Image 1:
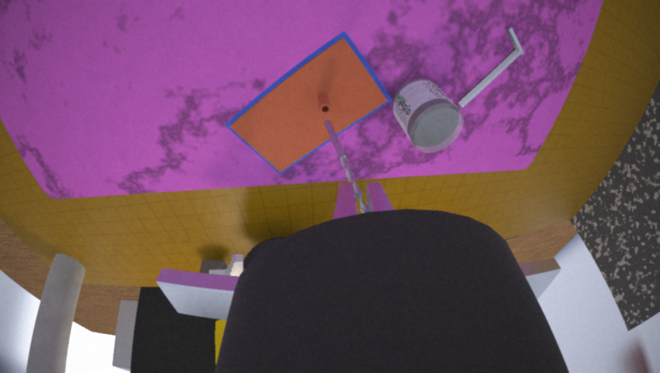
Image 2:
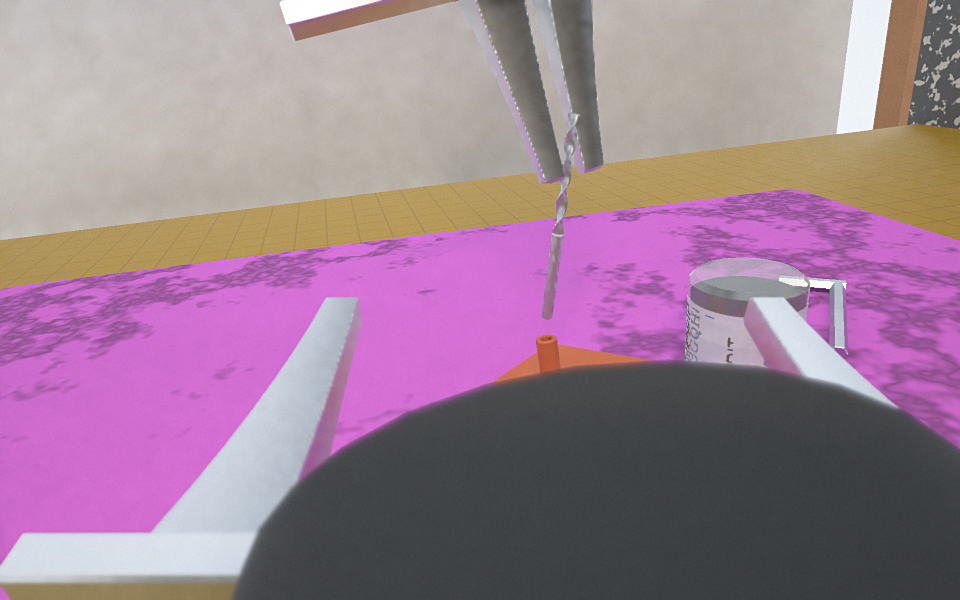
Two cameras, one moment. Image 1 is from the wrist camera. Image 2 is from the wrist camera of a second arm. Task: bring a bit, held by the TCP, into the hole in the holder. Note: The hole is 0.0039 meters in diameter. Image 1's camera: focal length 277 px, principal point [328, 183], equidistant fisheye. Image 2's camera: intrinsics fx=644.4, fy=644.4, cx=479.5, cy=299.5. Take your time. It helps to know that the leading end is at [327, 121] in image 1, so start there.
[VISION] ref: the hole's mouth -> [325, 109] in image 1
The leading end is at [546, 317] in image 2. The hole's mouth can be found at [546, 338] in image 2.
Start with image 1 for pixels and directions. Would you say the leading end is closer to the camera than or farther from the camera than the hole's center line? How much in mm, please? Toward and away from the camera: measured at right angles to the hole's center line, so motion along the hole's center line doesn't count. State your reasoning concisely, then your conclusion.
Image 1: leading end at [327, 121], hole at [325, 109]
Image 2: leading end at [546, 317], hole at [546, 338]
Let g be the gap along the axis, d the offset away from image 1's camera, and s the offset to the right in image 1
s ≈ -0.5 mm
In image 1 it looks 6.9 mm out along the axis: 0.44 g + 0.9 d = 6.9
In image 2 it looks 6.6 mm out along the axis: 0.92 g - 0.34 d + 0.17 s = 6.6
Solving: g = 8.6 mm, d = 3.5 mm
Answer: Farther, 3.5 mm

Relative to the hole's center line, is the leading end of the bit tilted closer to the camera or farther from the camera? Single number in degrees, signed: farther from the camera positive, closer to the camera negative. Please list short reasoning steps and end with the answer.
Leading end at [327, 121]
50 mm back along its center line: [358, 194]
If it were straight, that would be at [338, 181]
The difference has a component of 19.4 px farther from the camera
At about 1.77 px/mm, that's 19.4 / 1.77 = 11.0 mm
Its tail end leans asin(11.0 / 50) = 13° that way, so its leading end points closer to the camera
Answer: -13

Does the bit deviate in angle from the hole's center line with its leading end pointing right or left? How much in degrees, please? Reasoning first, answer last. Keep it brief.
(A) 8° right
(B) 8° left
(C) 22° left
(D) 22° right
Leading end at [327, 121]
50 mm back along its center line: [358, 194]
If it were straight, that would be at [338, 181]
The difference has a component of 17.7 px right
At about 2.42 px/mm, that's 17.7 / 2.42 = 7.3 mm
Its tail end leans asin(7.3 / 50) = 8° that way, so its leading end points left
Answer: B
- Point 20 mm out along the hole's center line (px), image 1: [329, 126]
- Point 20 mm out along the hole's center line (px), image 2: [538, 280]
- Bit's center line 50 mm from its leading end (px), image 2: [567, 163]
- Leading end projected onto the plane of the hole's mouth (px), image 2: [549, 341]
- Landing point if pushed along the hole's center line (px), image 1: [325, 114]
